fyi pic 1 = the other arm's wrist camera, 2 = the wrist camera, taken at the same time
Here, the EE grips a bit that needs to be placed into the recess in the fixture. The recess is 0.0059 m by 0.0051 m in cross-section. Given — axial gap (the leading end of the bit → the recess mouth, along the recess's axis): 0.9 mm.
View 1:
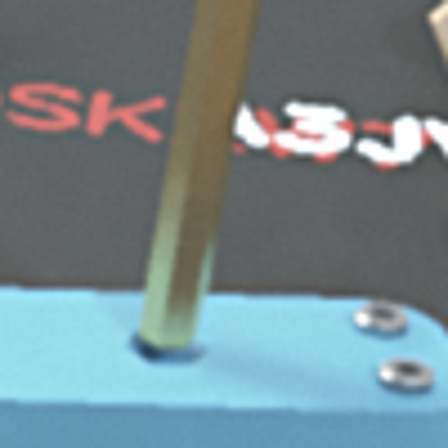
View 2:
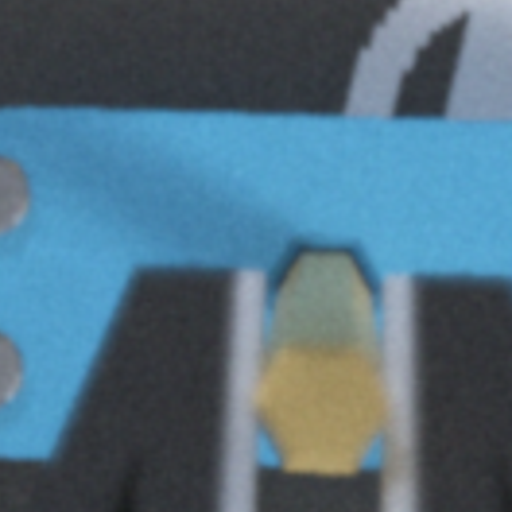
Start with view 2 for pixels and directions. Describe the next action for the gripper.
It's lined up and straight, so guide it straight in.
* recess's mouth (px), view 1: (166, 347)
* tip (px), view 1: (167, 337)
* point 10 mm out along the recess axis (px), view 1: (185, 242)
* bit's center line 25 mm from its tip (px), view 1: (218, 64)
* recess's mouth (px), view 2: (324, 292)
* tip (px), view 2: (324, 293)
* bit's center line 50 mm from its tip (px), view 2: (321, 398)
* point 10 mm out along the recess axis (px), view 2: (323, 306)
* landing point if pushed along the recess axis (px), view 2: (324, 292)
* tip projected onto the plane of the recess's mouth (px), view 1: (166, 347)
